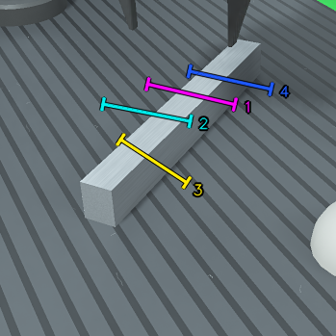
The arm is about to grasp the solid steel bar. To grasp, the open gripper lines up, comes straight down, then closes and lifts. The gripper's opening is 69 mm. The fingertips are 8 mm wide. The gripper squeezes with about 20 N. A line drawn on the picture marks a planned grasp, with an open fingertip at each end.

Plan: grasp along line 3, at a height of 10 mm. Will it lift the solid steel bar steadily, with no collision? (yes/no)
no
